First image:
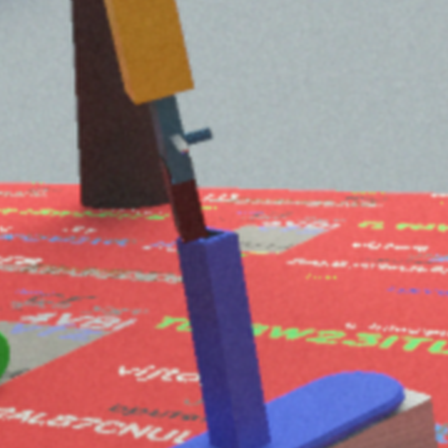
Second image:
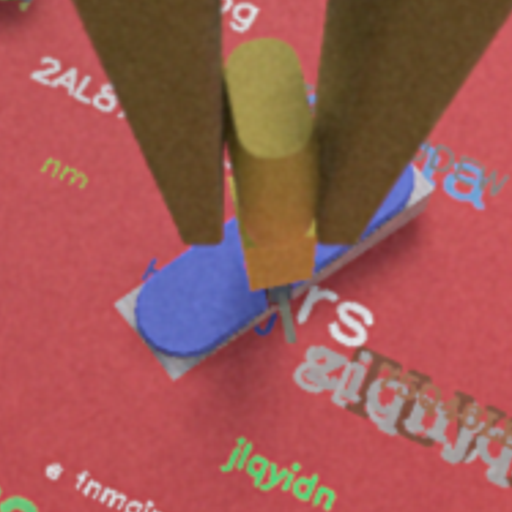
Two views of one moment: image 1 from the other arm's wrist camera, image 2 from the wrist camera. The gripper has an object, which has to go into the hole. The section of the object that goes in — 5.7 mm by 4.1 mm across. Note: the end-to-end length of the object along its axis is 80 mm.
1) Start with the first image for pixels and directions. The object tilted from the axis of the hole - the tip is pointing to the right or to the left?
right

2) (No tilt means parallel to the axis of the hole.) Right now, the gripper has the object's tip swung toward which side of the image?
Right

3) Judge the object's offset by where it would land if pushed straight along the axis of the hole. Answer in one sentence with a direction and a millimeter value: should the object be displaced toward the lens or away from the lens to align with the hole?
It should be displaced 27.9 mm away from the lens.

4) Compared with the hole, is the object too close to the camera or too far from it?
Too close

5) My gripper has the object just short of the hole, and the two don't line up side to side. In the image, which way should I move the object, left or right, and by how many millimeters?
Right, 2.3 mm

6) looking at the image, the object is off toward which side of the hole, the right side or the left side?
the left side

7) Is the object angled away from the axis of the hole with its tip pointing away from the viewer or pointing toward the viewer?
away

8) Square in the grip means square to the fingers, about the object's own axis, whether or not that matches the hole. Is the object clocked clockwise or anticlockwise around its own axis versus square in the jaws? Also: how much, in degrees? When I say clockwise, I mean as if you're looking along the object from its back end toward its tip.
anticlockwise, 11.6 degrees

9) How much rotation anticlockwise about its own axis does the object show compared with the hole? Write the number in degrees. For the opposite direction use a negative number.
-26.4

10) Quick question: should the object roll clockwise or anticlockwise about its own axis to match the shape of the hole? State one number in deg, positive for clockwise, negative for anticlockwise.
-26.4
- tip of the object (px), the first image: (192, 234)
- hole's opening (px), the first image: (206, 234)
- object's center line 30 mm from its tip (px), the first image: (151, 52)
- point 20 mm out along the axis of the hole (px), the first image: (188, 126)
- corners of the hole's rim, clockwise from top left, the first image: (185, 235), (205, 228), (227, 232), (206, 239)
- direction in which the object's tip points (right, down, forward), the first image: [0.22, 0.94, 0.28]
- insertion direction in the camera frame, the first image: [0.17, 0.97, 0.16]
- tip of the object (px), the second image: (276, 289)
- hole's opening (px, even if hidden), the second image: (280, 161)
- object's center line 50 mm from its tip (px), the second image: (273, 201)
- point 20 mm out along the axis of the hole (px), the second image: (284, 105)
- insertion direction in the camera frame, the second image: [-0.01, 0.25, 0.97]
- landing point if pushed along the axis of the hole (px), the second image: (274, 303)
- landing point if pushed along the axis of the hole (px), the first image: (199, 280)

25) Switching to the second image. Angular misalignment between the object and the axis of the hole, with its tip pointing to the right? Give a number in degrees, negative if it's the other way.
1.9

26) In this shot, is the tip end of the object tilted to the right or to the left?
It's tilted to the right.
